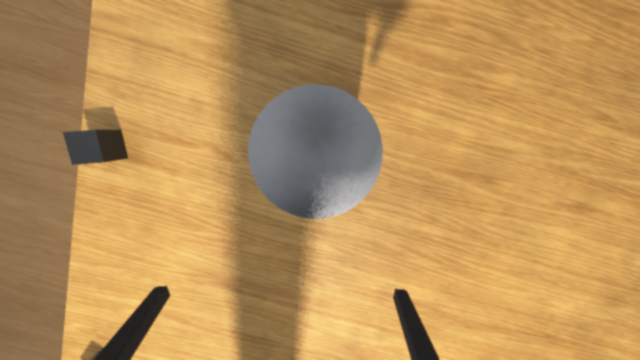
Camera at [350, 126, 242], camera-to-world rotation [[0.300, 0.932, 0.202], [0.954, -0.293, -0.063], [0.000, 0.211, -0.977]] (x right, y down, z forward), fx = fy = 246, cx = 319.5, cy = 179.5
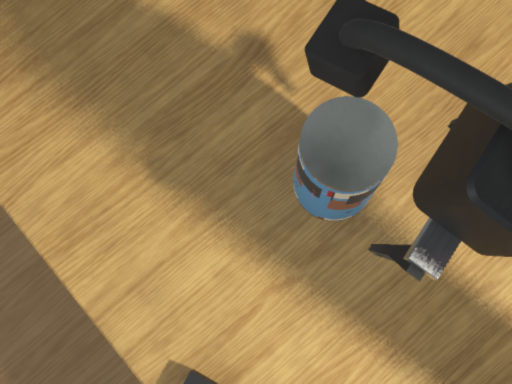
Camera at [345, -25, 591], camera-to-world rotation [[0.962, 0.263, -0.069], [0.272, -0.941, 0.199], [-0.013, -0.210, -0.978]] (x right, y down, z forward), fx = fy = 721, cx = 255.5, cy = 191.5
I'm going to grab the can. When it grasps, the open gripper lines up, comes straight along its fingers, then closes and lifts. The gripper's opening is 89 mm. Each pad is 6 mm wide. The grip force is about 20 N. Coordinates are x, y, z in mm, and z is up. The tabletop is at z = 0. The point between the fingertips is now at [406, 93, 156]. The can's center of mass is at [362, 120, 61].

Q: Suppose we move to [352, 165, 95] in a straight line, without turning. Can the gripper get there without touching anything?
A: No
